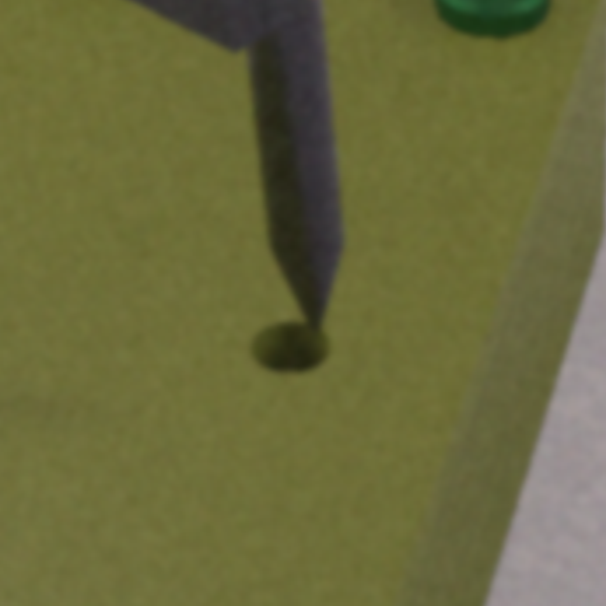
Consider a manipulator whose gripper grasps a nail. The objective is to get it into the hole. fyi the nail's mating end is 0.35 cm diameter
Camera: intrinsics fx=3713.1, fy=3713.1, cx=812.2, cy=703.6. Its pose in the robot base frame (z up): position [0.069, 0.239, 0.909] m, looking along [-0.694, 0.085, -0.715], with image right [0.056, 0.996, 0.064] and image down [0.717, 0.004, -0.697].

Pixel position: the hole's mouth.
(290, 347)
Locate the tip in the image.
(316, 330)
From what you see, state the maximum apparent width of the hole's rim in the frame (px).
82
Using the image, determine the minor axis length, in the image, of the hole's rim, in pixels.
52
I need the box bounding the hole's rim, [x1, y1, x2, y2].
[250, 321, 331, 373]
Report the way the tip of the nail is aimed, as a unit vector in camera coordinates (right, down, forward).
[-0.01, 0.69, 0.72]
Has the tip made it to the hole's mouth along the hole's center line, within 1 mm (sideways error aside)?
No
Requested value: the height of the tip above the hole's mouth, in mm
6.4
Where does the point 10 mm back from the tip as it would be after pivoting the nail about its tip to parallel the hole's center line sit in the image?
(308, 153)
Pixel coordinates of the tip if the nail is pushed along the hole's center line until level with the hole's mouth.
(320, 435)
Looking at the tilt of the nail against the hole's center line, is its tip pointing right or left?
Right
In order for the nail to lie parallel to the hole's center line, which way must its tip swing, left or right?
Left
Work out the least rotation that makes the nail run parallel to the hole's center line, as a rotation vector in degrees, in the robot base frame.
[-3, 0, 0]
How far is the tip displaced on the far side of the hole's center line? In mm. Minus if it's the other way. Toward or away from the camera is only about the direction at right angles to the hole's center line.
-6.4
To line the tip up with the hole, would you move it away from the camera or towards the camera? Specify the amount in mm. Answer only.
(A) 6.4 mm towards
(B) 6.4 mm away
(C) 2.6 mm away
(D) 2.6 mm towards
B
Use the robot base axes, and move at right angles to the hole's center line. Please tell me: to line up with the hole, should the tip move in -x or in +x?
-x
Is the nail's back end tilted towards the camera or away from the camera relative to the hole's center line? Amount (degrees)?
0.0°
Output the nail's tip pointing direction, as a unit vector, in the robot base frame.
[0.00, 0.05, -1.00]
